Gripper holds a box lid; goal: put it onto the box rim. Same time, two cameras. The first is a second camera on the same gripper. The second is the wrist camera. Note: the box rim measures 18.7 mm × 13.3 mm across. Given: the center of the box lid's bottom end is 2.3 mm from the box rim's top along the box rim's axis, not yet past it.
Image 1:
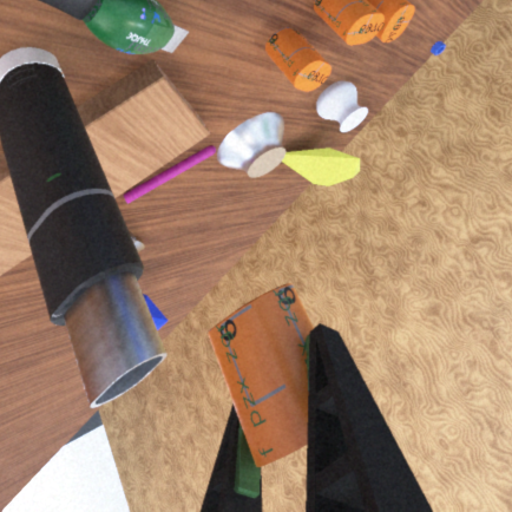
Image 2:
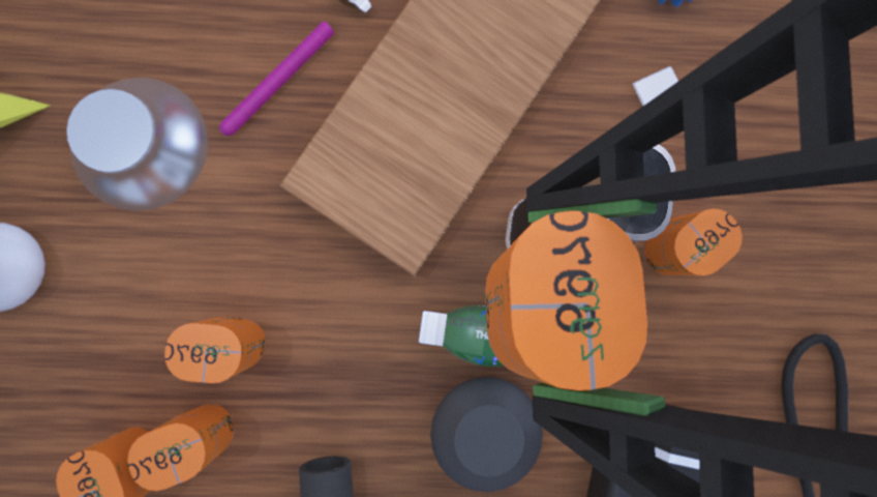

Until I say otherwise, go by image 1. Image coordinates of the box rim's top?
(129, 380)

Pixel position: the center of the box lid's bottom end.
(250, 307)

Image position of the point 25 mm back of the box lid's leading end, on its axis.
(301, 428)

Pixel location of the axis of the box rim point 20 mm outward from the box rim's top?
(166, 484)

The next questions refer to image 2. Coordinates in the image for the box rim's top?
(638, 189)

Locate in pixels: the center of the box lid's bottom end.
(535, 309)

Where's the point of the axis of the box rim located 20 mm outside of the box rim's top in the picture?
(690, 168)

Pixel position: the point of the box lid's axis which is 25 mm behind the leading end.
(575, 298)

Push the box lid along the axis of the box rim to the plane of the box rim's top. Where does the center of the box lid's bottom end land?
(533, 308)

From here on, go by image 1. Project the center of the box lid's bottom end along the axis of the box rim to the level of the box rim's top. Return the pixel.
(245, 298)

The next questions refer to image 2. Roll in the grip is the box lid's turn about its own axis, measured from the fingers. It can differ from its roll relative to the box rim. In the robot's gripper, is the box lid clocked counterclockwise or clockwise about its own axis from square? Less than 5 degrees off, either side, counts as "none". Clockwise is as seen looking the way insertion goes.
none

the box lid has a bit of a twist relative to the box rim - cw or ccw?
ccw

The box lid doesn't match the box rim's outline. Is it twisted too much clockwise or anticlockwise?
anticlockwise

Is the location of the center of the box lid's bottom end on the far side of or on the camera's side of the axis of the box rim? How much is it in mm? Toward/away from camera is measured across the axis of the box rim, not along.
camera's side, 22.9 mm

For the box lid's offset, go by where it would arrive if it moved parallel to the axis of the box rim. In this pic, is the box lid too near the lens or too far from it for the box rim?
Too near

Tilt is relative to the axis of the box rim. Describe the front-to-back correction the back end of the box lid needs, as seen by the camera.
Leaning toward the camera

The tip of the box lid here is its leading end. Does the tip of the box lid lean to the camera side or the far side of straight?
It leans to the camera side, by 2°.

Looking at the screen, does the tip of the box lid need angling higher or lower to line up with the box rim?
Higher

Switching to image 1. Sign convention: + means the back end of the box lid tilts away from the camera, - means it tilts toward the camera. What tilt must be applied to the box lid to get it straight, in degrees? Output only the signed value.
-5

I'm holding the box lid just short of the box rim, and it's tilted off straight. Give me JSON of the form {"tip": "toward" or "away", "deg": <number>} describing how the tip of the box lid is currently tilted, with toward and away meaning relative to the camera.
{"tip": "toward", "deg": 5}
